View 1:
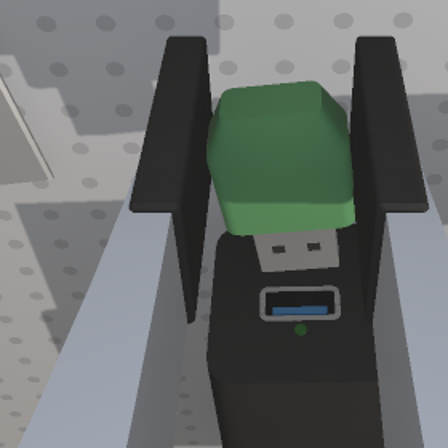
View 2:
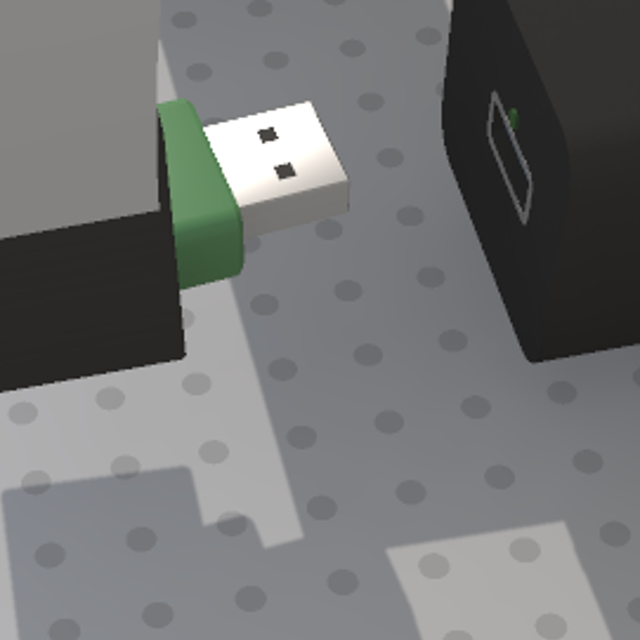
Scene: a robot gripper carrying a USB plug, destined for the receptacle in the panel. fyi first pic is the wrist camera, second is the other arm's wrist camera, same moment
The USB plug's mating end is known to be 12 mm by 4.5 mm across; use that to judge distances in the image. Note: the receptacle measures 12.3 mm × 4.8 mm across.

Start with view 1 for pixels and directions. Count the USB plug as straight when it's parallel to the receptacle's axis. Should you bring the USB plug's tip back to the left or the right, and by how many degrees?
The left, 6°
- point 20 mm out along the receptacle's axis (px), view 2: (320, 190)
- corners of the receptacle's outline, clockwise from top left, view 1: (265, 291), (334, 290), (335, 314), (265, 316)
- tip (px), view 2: (330, 156)
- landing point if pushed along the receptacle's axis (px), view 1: (302, 324)
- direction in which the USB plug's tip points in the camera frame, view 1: [0.12, 0.77, 0.63]
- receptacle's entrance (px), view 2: (509, 157)
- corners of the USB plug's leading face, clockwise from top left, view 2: (310, 99), (351, 181), (349, 214), (309, 133)
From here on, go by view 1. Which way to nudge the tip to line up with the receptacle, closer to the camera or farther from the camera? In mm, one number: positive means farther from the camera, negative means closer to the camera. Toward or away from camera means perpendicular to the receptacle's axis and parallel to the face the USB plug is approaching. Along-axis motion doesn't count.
4.2
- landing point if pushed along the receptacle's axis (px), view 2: (513, 124)
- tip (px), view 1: (300, 258)
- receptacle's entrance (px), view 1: (300, 303)
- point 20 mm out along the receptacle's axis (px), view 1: (298, 232)
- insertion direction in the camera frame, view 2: [0.98, -0.19, 0.08]
